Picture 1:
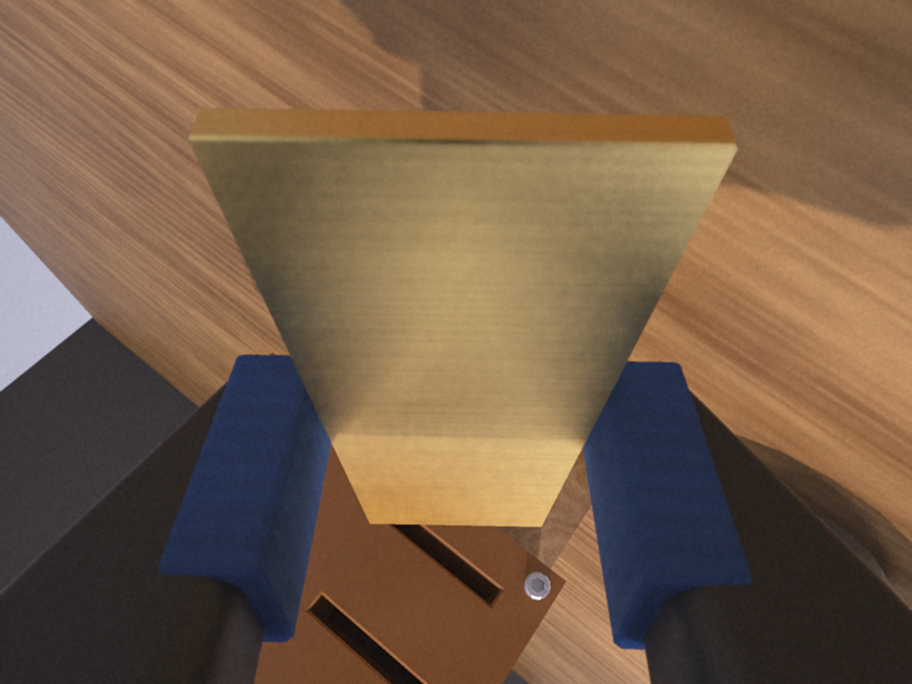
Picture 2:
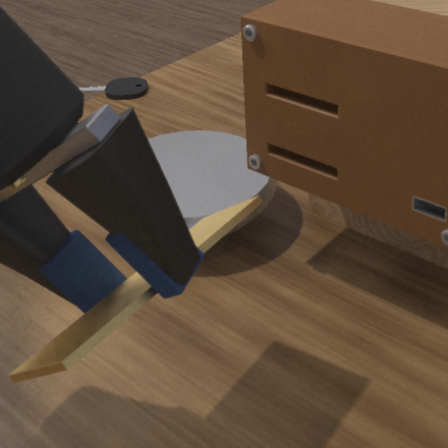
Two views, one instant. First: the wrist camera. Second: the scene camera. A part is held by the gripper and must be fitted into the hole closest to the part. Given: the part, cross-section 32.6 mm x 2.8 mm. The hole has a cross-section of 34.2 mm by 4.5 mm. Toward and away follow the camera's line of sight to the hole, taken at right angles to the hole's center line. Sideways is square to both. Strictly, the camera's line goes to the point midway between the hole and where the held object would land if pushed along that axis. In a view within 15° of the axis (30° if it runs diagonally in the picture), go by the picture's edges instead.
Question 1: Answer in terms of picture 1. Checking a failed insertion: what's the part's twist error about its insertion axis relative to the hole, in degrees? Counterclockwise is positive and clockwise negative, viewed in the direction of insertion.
36°

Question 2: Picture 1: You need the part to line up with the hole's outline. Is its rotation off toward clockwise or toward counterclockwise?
It's off toward counterclockwise.

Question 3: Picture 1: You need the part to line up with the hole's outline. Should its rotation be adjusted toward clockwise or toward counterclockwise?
It should be adjusted toward clockwise.

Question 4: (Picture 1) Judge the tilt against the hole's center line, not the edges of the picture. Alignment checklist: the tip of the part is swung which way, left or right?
right

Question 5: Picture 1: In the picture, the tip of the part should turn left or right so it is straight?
left

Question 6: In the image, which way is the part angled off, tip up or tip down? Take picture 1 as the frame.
Tip down

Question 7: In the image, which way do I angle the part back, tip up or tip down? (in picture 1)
Tip up

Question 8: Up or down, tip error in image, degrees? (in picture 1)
Down 3°
